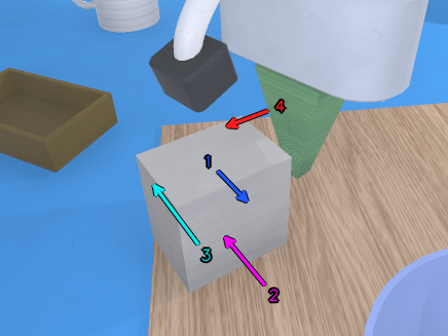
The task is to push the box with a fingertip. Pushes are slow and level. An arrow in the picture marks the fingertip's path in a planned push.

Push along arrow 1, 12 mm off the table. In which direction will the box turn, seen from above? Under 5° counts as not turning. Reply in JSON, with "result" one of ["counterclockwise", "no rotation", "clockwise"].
{"result": "clockwise"}
